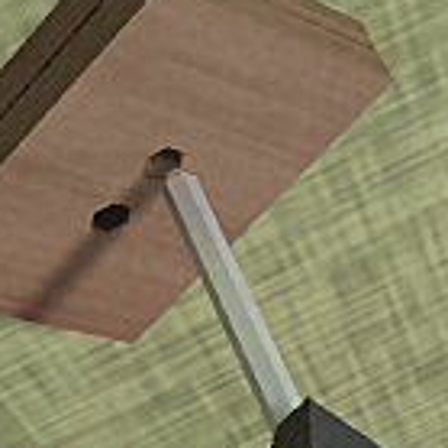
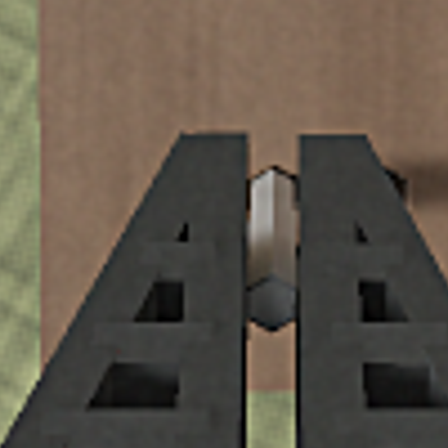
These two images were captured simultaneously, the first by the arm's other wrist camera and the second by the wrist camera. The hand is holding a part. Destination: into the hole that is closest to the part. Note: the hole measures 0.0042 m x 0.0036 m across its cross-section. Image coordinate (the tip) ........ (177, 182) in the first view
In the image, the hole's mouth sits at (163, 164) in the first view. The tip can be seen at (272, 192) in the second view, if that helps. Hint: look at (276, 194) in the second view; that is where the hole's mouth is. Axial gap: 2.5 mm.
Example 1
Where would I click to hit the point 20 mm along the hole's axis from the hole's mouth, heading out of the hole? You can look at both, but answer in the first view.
(239, 328)
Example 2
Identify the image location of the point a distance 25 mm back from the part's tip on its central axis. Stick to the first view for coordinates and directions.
(275, 393)
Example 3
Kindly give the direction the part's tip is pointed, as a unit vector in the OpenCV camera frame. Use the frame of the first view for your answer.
[-0.41, -0.78, 0.47]
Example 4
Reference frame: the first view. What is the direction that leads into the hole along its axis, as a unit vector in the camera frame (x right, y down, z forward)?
[-0.41, -0.78, 0.47]
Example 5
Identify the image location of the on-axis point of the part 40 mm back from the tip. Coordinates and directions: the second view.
(271, 286)
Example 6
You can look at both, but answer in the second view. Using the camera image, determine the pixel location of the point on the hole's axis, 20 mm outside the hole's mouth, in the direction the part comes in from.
(276, 235)
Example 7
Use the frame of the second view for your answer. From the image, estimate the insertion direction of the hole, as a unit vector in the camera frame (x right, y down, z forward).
[-0.05, -0.10, 0.99]
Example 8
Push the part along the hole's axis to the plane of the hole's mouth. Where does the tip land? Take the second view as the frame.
(272, 187)
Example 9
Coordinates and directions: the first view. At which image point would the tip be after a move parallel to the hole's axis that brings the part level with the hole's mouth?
(168, 163)
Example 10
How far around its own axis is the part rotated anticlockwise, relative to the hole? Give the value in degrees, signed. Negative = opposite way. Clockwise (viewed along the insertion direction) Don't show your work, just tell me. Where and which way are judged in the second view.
0
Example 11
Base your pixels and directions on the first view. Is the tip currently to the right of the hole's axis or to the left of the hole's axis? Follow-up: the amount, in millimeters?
Right, 0.5 mm
